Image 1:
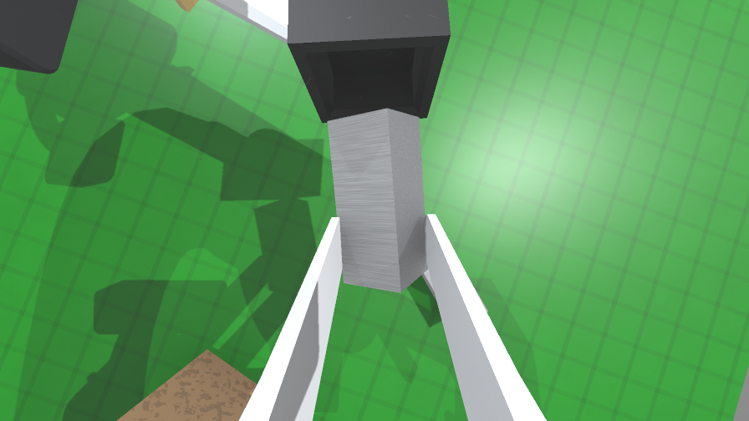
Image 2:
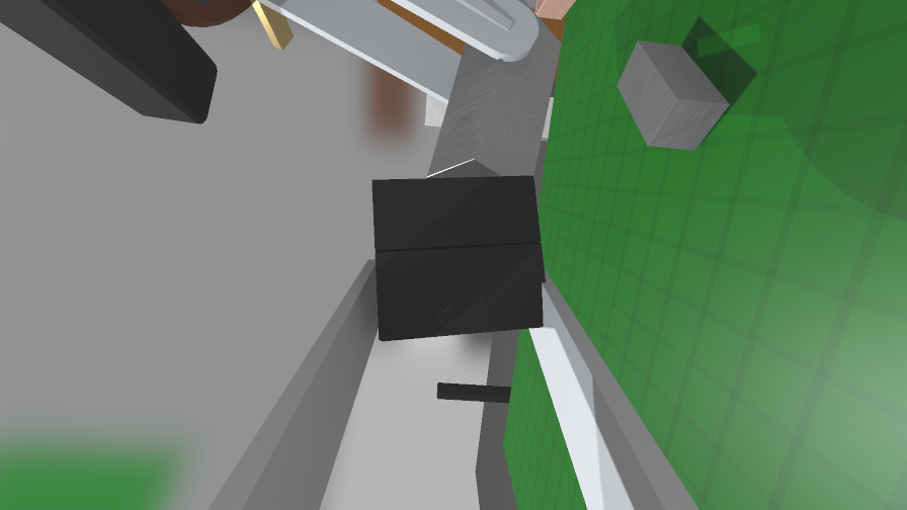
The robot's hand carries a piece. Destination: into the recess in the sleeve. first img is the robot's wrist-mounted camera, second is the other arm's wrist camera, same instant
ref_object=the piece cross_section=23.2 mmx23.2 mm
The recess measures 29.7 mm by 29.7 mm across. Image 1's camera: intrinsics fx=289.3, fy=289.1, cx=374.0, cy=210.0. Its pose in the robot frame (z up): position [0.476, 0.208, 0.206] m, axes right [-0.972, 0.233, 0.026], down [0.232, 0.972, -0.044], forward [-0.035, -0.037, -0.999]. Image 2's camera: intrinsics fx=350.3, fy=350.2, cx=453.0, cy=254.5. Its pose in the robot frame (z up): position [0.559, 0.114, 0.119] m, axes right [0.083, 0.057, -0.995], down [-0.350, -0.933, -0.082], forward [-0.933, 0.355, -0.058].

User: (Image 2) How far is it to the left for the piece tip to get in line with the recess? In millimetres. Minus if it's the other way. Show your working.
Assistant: Tip at (477, 185), recess at (446, 202)
Gap along the axis ≈ 4.9 mm
Pushed straight in, it lands at (478, 201)
Its miss has a component of 31.8 px to the right
Scale that way ≈ 3.26 px/mm
Offset = 31.8 / 3.26 = 9.8 mm
Final answer: 9.8
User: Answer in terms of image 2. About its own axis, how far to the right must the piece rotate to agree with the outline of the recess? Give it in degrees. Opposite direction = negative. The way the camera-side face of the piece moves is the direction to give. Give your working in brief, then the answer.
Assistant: Across its tip, its midline runs from (448, 168) to (502, 201)
Matched to the recess, that would run from (441, 175) to (512, 196)
So it's rolled about 31° to the right
Final answer: -31
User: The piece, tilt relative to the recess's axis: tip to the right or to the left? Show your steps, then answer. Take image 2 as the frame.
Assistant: Tip at (477, 185)
30 mm back along its center line: (497, 104)
If it were straight, that would be at (469, 97)
The difference has a component of 28.3 px to the right
At about 3.07 px/mm, that's 28.3 / 3.07 = 9.2 mm
Its tail end leans asin(9.2 / 30) = 18° that way, so its tip points to the left
Final answer: Left
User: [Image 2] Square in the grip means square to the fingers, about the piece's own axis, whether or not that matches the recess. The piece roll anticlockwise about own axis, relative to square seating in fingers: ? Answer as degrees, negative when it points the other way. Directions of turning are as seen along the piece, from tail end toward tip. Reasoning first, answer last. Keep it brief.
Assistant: Across its tip, its midline runs from (448, 168) to (502, 201)
Square in the fingers, that would run from (441, 175) to (512, 196)
So it's rolled about 31° anticlockwise
Final answer: 31
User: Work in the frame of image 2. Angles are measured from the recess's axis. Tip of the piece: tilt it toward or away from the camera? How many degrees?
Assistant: Away, 6°
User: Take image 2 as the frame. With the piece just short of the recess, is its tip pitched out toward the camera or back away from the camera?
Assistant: Out toward the camera
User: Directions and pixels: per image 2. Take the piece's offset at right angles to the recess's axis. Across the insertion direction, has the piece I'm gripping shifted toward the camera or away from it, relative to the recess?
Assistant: It has shifted away from the camera.
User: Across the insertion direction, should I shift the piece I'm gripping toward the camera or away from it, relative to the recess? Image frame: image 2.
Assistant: I should shift it toward the camera.
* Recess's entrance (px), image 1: (371, 88)
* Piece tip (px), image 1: (374, 118)
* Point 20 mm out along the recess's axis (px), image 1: (373, 148)
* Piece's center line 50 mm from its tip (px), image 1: (385, 257)
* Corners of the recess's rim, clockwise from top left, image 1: (314, 58), (425, 52), (414, 111), (333, 114)
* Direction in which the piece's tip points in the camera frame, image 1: [-0.08, -0.99, -0.13]
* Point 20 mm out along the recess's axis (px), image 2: (441, 140)
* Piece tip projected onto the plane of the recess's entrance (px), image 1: (374, 105)
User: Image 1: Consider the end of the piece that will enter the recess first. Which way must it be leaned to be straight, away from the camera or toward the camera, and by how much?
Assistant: Away from the camera, 19°
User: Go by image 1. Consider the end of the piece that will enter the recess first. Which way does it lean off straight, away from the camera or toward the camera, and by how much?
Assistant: Toward the camera, 19°
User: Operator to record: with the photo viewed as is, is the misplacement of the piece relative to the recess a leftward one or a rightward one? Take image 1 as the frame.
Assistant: Rightward
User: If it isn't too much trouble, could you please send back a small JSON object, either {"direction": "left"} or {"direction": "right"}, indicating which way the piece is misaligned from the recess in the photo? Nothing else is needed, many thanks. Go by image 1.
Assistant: {"direction": "right"}
